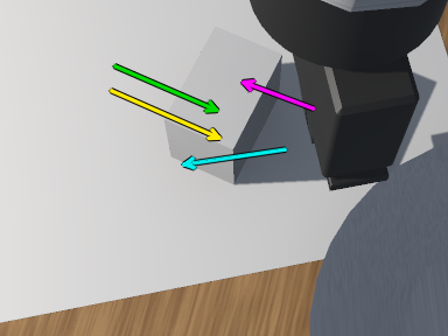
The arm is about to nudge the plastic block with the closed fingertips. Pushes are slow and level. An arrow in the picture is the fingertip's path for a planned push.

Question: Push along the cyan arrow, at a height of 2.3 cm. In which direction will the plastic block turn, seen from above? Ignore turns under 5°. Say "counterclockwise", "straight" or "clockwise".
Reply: clockwise
